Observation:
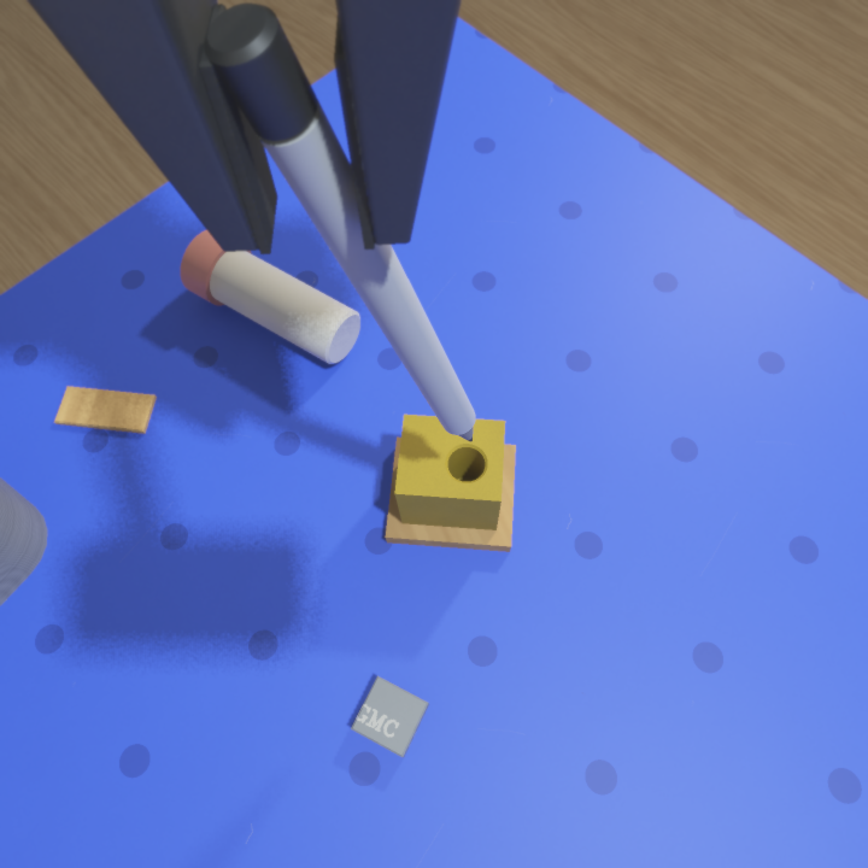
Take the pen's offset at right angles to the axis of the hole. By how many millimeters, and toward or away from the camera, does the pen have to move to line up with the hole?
6.6 mm away from the camera.

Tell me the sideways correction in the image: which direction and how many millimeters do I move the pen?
Left, 1.2 mm

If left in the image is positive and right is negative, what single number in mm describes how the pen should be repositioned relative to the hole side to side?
+1.2 mm

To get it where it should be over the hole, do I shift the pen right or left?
left

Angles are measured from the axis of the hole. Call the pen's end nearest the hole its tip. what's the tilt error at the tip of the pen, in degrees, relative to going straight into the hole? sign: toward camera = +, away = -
-3°

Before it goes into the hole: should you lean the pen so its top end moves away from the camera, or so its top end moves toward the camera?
away

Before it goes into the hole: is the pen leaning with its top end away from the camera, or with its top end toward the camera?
toward

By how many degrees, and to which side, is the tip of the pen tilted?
12° to the right
